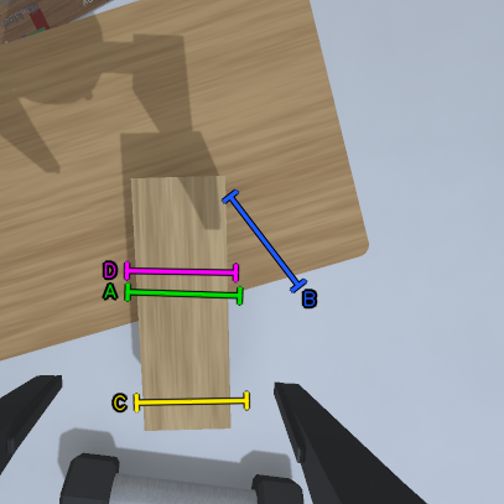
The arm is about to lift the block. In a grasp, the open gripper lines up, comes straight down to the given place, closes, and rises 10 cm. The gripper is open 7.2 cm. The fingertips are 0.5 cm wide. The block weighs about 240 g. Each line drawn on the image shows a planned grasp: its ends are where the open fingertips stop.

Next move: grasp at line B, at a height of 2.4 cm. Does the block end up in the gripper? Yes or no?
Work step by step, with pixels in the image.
Open fingertips: (230, 196) and (298, 285)
Way in: a finger hits the block at (225, 191).
Answer: No
